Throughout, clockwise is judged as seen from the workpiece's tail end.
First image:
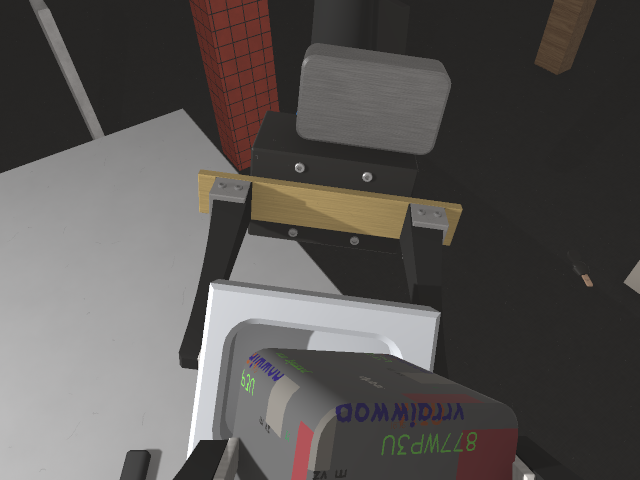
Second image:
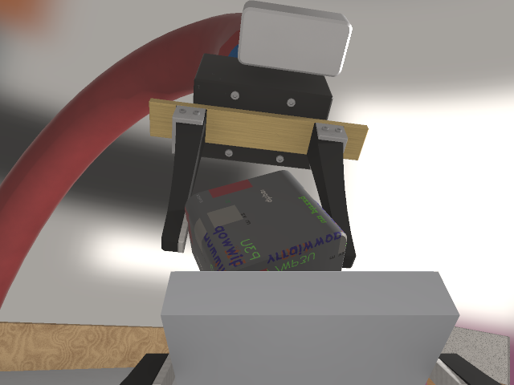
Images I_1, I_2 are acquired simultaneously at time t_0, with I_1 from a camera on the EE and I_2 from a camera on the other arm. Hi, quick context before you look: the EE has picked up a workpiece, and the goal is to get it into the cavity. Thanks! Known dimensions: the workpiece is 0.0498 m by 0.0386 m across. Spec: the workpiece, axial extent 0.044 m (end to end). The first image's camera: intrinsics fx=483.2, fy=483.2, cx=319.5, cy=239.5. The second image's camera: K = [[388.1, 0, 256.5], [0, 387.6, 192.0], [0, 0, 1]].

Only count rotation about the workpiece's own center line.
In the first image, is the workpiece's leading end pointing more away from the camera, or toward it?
Away
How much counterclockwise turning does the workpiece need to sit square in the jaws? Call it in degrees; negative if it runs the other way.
9.3
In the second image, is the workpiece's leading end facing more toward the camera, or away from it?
Toward
